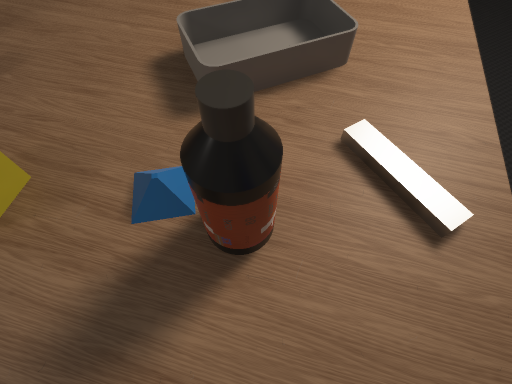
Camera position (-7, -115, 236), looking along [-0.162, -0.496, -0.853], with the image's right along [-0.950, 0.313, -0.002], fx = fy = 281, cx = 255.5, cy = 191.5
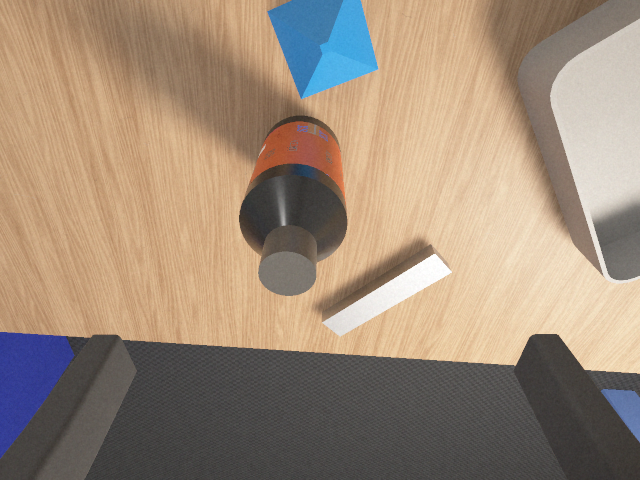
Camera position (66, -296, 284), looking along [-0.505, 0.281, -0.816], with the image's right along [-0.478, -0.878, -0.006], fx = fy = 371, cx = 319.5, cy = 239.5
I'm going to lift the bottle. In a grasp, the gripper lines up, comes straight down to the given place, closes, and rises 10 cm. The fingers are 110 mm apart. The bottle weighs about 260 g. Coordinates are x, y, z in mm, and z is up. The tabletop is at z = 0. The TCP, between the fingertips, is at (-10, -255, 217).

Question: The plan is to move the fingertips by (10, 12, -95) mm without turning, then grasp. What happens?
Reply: The fingers miss it, and close on air.

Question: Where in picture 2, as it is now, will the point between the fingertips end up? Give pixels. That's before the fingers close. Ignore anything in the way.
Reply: (292, 188)

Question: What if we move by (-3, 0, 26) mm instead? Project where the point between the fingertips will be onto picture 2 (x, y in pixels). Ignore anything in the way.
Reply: (330, 456)

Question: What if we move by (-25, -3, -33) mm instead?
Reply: (361, 317)
